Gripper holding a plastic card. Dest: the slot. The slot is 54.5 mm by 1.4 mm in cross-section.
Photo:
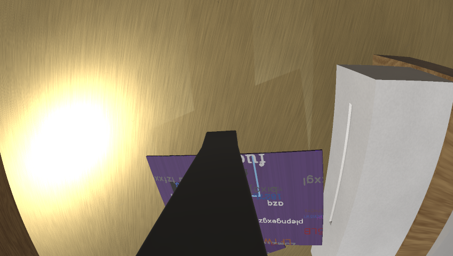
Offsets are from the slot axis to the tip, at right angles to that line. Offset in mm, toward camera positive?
-14.5 mm
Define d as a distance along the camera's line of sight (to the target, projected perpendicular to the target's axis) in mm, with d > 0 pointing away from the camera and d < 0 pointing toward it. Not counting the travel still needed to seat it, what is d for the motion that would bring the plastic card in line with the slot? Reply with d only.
-14.5
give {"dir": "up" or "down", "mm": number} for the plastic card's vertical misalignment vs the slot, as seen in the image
{"dir": "down", "mm": 12.0}
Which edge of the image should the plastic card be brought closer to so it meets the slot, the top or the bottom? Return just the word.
top
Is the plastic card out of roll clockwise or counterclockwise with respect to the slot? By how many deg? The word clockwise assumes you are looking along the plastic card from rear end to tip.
3° counterclockwise
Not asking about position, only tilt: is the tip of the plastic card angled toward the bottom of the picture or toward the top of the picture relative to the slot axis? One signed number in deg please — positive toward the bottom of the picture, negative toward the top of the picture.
5
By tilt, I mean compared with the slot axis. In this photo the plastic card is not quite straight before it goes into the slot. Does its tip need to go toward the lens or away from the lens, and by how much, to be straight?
Away from the lens, 19°
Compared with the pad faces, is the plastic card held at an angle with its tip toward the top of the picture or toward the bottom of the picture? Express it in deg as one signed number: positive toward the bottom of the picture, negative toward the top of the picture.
-8
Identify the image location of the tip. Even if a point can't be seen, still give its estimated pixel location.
[323, 204]
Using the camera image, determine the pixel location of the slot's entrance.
[341, 173]
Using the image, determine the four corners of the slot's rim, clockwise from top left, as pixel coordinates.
[349, 107], [351, 108], [331, 222], [330, 220]
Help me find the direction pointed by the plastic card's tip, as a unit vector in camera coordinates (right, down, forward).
[0.92, -0.07, -0.39]
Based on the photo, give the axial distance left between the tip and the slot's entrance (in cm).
0.37
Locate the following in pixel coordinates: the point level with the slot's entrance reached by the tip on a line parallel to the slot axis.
[331, 203]
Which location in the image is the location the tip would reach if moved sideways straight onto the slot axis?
[332, 174]
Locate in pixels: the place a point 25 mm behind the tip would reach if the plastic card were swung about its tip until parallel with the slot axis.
[267, 210]
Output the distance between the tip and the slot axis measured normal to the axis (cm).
1.88
